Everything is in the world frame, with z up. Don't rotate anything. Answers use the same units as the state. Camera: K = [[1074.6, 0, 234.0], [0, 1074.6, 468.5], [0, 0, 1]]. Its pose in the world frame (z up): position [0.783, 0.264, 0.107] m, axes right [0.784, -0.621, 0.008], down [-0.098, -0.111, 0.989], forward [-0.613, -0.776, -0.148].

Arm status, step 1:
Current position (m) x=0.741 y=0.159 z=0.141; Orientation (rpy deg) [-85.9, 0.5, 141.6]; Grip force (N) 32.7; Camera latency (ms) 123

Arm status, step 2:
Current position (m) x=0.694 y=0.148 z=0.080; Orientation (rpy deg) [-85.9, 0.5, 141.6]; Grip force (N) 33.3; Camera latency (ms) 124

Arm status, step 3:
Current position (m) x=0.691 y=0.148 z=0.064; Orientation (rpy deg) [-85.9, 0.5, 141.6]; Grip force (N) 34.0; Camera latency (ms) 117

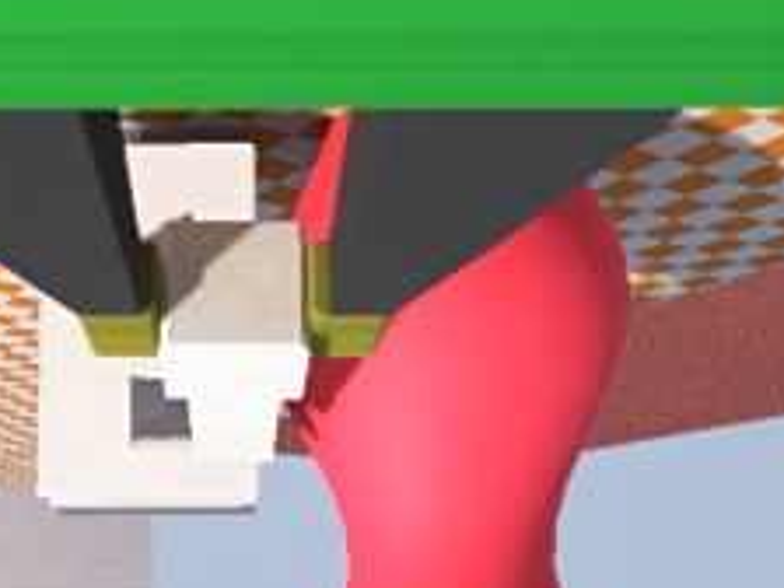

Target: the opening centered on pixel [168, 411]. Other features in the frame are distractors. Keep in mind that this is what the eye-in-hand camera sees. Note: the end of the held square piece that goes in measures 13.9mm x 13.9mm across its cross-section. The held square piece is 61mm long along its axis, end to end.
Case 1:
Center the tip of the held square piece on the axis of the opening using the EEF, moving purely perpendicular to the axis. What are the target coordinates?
x=0.681 y=0.156 z=0.061

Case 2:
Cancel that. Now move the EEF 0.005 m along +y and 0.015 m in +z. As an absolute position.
x=0.691 y=0.153 z=0.079

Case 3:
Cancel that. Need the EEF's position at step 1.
x=0.741 y=0.159 z=0.141
